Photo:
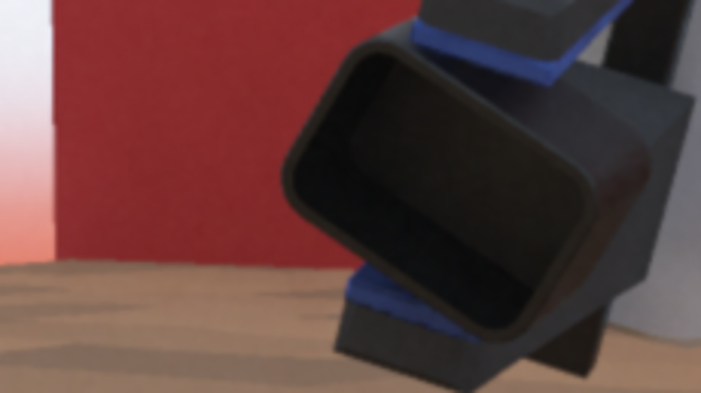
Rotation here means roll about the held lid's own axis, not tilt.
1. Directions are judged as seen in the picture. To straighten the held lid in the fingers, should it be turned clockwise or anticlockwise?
Anticlockwise
